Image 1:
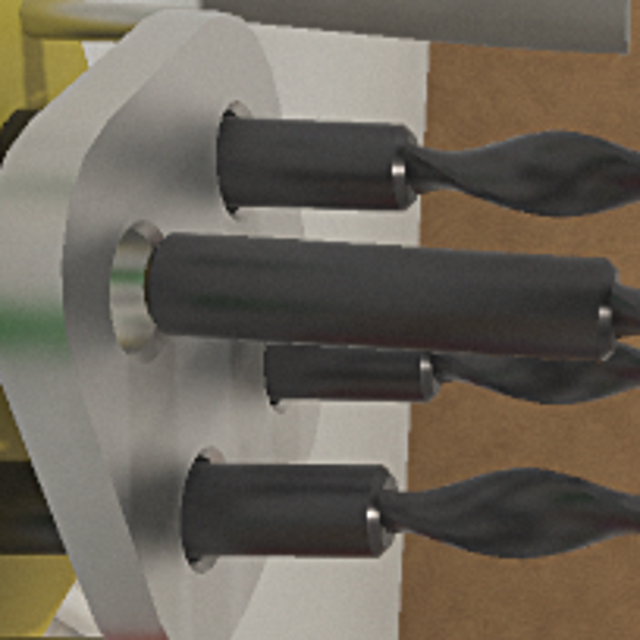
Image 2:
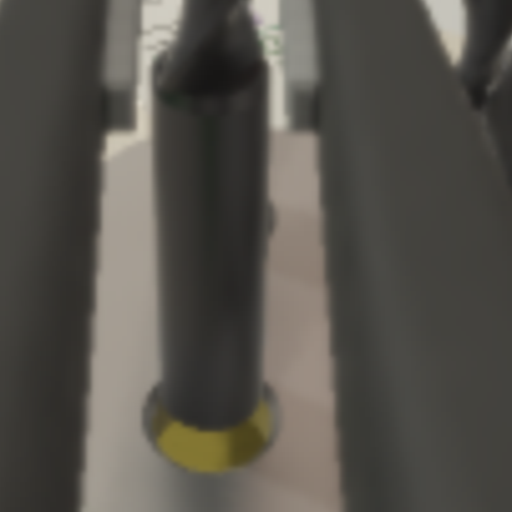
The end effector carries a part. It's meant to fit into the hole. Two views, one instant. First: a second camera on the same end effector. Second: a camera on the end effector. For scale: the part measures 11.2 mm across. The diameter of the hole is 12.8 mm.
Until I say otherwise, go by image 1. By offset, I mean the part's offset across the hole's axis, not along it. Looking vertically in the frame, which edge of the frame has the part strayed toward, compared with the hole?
The top edge
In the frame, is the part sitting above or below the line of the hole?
Above
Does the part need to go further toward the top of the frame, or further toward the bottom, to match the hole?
Further toward the bottom
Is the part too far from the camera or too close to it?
Too far from the camera, by 1.3 mm.
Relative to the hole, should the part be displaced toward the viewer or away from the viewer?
Toward the viewer
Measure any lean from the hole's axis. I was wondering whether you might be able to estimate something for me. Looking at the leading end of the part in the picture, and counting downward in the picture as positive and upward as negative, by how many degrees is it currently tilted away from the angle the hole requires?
-2°
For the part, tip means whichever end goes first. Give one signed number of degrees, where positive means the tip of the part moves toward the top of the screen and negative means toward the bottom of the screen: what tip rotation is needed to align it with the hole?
-2
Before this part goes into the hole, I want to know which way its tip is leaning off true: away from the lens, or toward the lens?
Away from the lens
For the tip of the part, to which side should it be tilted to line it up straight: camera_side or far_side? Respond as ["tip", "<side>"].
["tip", "camera_side"]
